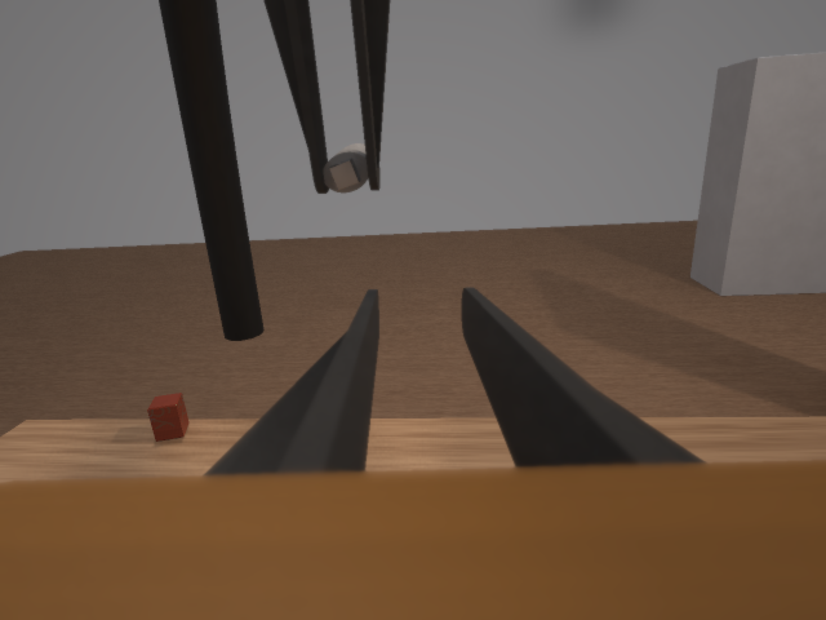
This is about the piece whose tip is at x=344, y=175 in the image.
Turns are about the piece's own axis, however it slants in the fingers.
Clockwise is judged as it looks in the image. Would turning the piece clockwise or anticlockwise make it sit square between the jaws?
Clockwise
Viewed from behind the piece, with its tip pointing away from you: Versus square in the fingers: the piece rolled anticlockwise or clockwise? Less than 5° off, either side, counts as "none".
Clockwise
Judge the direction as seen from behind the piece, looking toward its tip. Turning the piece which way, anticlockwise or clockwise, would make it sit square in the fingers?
Anticlockwise
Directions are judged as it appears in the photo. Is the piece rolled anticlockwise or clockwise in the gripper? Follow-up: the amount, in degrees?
16.8° anticlockwise
